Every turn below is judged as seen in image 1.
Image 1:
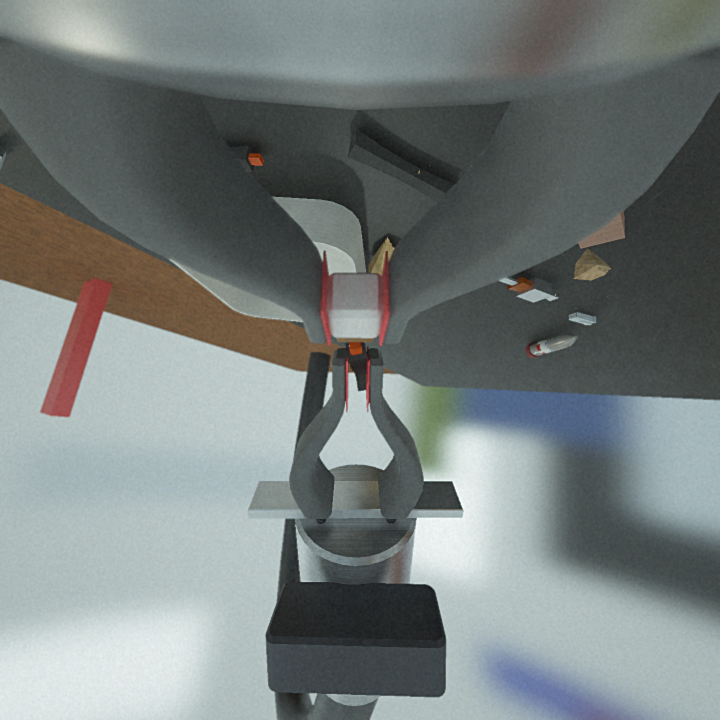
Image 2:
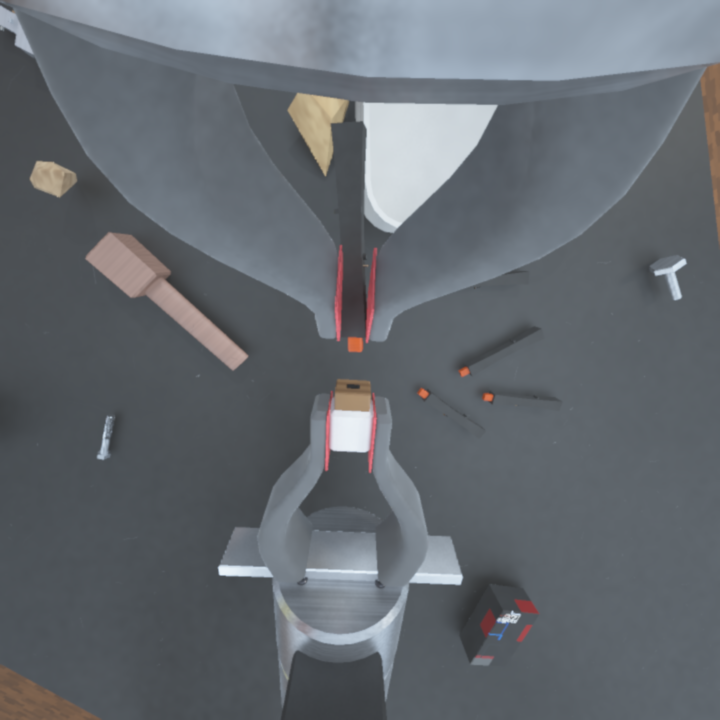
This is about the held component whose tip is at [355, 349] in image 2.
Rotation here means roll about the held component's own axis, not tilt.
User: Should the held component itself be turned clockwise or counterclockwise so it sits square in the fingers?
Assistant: clockwise
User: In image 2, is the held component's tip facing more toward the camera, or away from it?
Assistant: away
